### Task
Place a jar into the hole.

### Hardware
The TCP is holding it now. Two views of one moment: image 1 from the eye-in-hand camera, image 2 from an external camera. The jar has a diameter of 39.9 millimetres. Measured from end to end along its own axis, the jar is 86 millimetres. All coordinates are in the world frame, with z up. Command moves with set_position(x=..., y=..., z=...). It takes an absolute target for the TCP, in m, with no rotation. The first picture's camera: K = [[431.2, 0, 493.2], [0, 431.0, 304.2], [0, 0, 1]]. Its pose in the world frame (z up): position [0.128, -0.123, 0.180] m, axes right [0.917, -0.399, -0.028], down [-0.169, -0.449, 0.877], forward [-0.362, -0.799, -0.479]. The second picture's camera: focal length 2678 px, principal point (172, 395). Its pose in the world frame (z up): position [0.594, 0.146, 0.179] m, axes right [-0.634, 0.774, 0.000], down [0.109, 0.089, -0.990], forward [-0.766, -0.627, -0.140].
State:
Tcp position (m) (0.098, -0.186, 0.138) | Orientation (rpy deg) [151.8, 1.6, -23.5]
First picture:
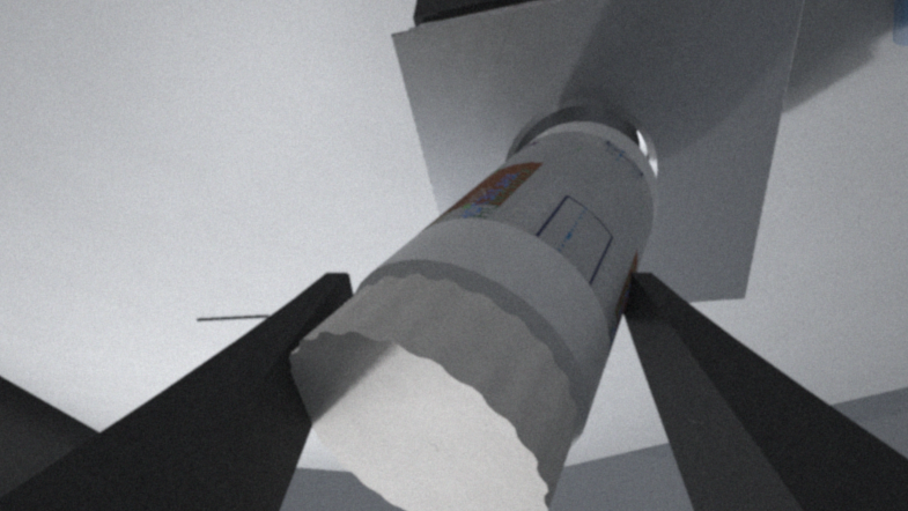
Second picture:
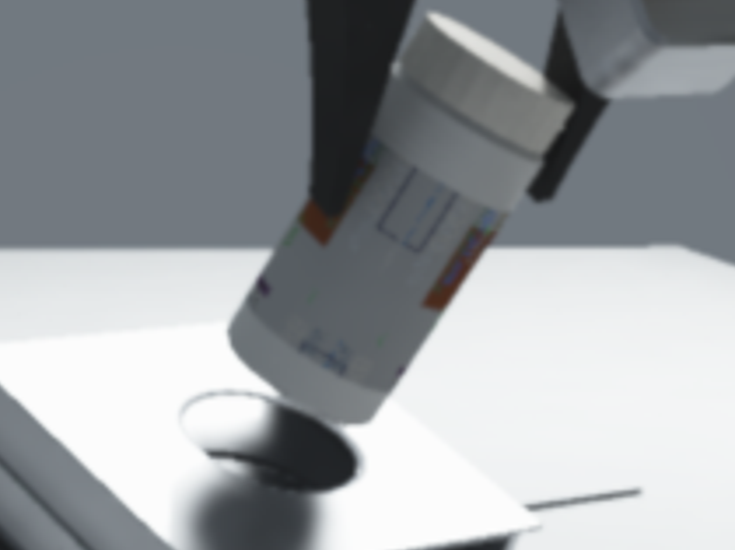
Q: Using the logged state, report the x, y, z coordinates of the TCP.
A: (0.098, -0.186, 0.138)
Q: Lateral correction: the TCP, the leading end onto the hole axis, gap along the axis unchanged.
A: set_position(x=0.097, y=-0.187, z=0.139)
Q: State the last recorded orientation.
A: [151.8, 1.6, -23.5]
